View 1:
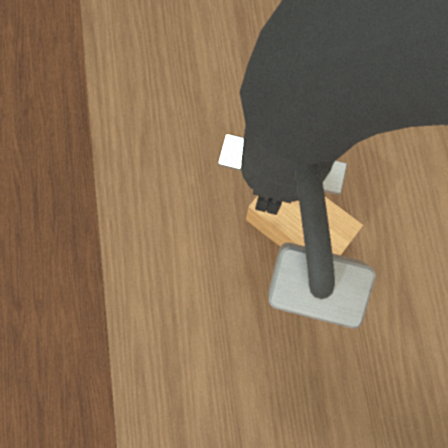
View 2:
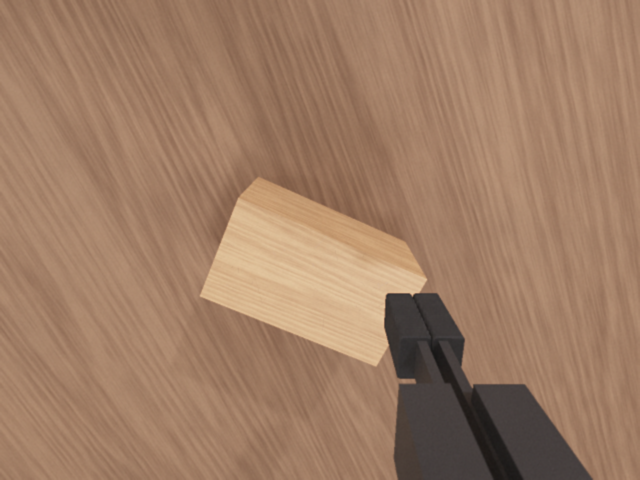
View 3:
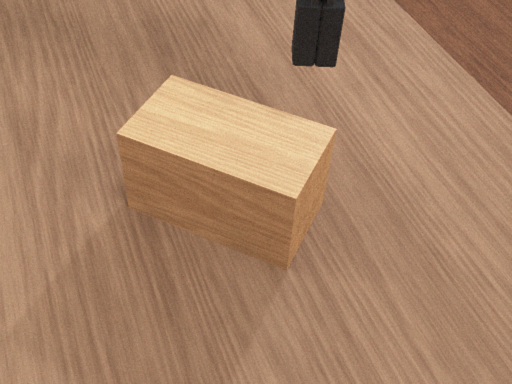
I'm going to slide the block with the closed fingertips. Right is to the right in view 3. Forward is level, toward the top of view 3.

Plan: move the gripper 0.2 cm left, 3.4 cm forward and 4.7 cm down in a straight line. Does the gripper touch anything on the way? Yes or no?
No
